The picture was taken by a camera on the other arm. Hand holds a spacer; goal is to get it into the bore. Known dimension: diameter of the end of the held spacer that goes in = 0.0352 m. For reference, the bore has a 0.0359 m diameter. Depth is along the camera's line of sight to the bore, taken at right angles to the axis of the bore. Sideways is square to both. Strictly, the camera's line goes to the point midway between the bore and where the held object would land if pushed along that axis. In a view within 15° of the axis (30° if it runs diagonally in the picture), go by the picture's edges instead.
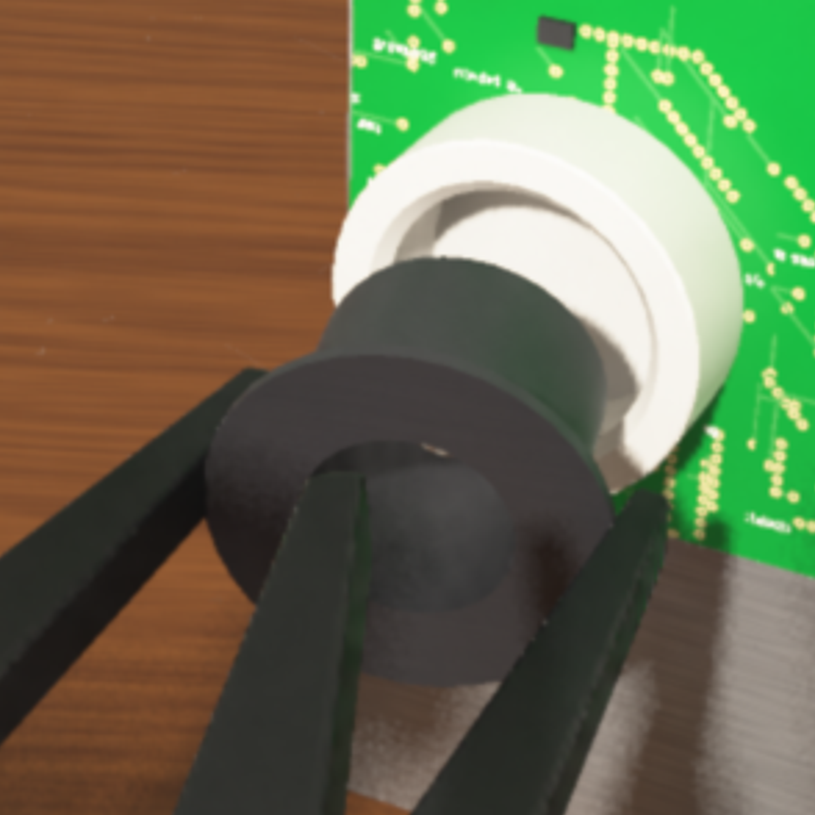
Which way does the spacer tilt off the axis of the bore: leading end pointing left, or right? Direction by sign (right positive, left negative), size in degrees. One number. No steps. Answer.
-14
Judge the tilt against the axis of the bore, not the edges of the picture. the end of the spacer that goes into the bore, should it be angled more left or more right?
right
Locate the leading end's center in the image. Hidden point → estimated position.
(463, 378)
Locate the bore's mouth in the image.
(510, 329)
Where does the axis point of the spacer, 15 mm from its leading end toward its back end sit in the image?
(435, 453)
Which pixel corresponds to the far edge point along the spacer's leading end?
(385, 461)
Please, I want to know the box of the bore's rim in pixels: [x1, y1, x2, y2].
[382, 196, 643, 455]
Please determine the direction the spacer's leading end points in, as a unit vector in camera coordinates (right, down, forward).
[0.17, -0.60, 0.78]
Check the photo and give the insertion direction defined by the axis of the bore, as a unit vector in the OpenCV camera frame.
[0.39, -0.46, 0.80]
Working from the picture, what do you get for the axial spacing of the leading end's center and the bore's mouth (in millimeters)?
13.3
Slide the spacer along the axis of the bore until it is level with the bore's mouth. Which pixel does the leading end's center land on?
(510, 330)
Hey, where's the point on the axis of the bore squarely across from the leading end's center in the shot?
(464, 376)
